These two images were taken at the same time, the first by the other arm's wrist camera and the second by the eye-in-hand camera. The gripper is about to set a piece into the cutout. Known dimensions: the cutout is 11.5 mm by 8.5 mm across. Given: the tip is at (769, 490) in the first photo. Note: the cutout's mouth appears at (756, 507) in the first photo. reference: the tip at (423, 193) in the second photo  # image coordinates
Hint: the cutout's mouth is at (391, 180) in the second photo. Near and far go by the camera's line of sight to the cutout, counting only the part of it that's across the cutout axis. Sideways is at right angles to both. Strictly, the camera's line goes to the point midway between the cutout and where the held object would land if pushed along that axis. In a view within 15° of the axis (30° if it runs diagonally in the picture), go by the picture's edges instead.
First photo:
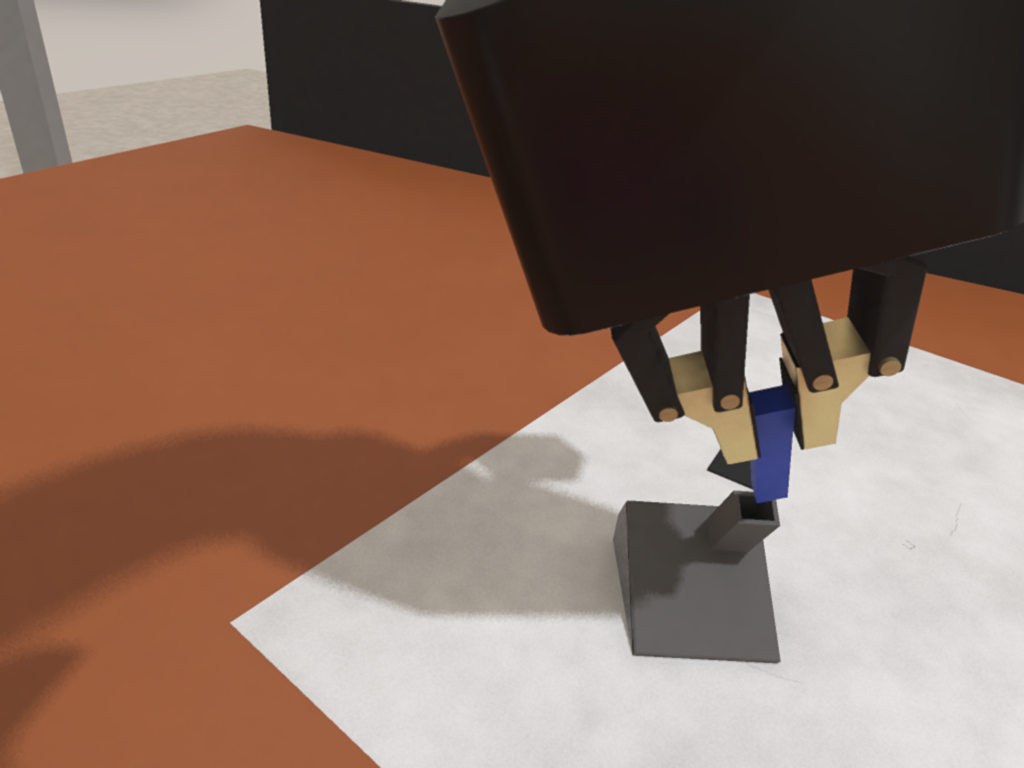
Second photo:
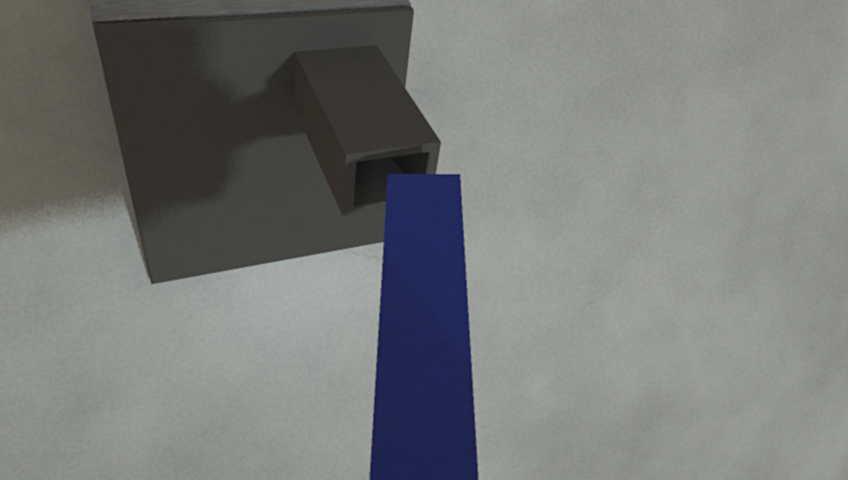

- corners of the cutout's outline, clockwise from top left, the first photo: (738, 495), (771, 497), (774, 520), (741, 518)
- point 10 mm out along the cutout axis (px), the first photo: (767, 497)
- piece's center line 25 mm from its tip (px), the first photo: (769, 462)
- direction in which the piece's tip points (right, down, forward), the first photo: [0.30, 0.47, 0.83]
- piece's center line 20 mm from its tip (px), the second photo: (423, 301)
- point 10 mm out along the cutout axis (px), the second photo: (414, 222)
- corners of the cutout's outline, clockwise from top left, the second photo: (356, 162), (429, 152), (422, 195), (353, 207)
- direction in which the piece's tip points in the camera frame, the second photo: [0.00, -0.70, 0.71]
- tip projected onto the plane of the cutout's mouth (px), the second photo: (404, 160)
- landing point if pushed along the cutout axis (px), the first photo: (760, 498)

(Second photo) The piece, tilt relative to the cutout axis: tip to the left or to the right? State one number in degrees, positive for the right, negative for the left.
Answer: 19

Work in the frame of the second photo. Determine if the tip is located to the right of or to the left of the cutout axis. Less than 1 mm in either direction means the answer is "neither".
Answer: right

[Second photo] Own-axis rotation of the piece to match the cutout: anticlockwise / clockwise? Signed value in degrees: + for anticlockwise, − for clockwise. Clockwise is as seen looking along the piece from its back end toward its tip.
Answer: -7

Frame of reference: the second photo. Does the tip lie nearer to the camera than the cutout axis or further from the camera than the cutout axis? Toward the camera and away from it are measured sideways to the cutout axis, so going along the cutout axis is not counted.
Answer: nearer

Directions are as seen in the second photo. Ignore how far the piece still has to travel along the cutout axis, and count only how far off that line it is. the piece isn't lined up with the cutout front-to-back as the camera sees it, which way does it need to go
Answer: back, away from the camera

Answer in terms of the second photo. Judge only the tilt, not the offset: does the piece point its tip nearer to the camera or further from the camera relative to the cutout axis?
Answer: further

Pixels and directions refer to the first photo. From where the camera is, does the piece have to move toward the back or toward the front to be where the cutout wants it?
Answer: front

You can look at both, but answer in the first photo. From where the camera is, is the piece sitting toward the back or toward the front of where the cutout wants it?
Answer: back

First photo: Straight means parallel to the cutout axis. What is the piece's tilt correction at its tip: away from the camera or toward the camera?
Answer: The tip needs 17° toward the camera.

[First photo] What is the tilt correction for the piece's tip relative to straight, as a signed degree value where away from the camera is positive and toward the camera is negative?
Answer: -17°

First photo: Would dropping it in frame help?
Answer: Yes
